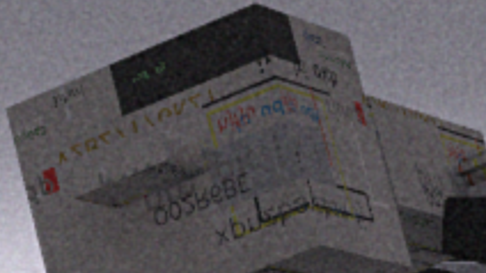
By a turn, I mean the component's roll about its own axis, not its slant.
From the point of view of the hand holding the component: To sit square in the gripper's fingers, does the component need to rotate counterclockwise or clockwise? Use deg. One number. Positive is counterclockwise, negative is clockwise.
+20
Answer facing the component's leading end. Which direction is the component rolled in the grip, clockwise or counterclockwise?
Counterclockwise
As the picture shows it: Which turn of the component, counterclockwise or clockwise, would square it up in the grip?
Clockwise
